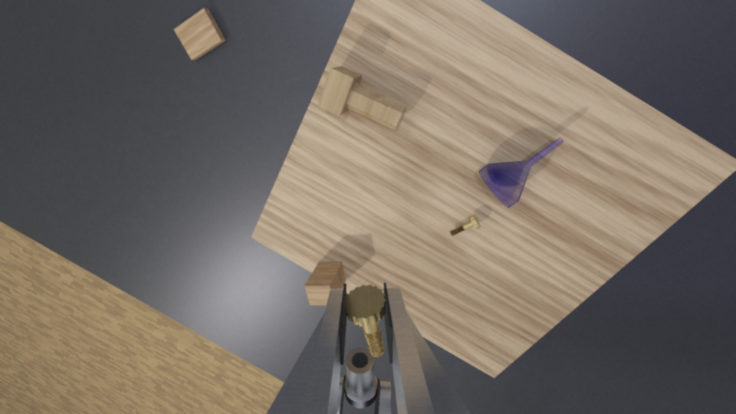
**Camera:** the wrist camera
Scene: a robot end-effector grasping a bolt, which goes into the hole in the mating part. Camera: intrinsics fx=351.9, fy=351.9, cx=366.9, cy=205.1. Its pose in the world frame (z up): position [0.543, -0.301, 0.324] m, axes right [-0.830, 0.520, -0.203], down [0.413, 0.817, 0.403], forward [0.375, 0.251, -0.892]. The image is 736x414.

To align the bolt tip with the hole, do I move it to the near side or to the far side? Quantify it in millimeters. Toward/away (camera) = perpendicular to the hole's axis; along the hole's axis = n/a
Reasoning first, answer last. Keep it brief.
Leading end at [377, 350], hole at [359, 360]
Gap along the axis ≈ 6.7 mm
Pushed straight in, it lands at [377, 360]
Its miss has a component of 0.2 px to the near side
Scale that way ≈ 2.36 px/mm
Offset = 0.2 / 2.36 = 0.1 mm
=> 0.1 mm to the far side

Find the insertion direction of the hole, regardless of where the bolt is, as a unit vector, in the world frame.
[0.55, 0.82, -0.18]

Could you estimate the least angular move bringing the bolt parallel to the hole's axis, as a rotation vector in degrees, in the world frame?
[1, -2, -9]

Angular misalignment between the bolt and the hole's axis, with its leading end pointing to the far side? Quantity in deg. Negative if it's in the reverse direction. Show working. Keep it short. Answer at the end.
If it were straight, the bolt would be seen about 33° from end-on
It's seen about 34° from end-on
Its rear end leans 34 - 33 = 1° to the far side, so its leading end points to the near side
=> -1

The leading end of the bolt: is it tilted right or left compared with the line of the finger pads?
Right
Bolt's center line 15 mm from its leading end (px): [370, 326]
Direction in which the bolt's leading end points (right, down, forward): [0.17, 0.81, 0.56]
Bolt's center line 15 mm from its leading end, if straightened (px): [377, 325]
